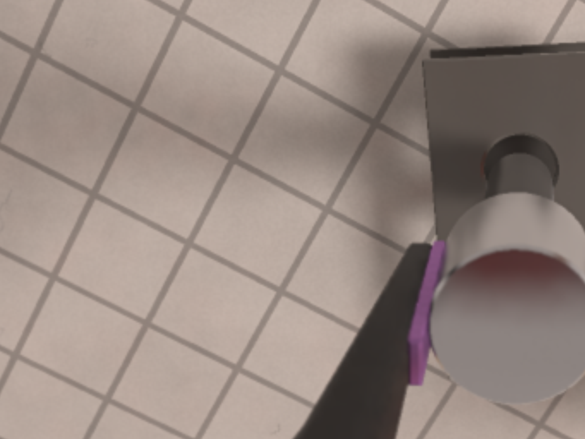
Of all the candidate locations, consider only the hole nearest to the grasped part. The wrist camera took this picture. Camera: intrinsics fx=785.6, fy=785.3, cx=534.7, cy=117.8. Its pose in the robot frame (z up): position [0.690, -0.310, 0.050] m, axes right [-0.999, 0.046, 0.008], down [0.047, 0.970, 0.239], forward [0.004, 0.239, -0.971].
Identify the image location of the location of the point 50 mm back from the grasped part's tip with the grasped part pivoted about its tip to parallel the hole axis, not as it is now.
[516, 282]
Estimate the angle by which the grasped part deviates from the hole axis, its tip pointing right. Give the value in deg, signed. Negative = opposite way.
0
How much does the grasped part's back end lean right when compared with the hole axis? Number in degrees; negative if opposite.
0
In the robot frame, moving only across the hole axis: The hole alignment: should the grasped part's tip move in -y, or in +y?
-y
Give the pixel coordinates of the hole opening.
[519, 170]
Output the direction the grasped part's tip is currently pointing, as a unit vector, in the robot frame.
[0.00, 0.00, -1.00]
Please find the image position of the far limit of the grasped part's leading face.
[518, 215]
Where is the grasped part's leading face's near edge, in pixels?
[521, 153]
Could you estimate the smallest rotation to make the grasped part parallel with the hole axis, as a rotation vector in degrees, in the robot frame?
[0, 0, 0]
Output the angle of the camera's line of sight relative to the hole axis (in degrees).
18 degrees
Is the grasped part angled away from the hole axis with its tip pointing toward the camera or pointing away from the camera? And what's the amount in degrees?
0 degrees
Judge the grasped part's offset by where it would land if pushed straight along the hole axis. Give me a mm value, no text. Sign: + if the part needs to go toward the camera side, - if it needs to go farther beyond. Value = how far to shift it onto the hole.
0.9
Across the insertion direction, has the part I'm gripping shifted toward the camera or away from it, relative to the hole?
It has shifted away from the camera.
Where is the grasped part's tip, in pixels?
[519, 184]
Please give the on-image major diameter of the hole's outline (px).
72 px
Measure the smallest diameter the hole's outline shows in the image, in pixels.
68 px
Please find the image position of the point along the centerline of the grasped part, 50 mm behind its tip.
[517, 281]
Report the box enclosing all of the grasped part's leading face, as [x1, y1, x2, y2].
[487, 153, 552, 215]
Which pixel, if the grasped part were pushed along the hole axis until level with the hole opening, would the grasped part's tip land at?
[520, 174]
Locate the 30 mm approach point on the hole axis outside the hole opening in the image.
[517, 216]
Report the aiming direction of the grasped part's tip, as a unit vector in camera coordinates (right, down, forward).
[-0.01, -0.24, 0.97]
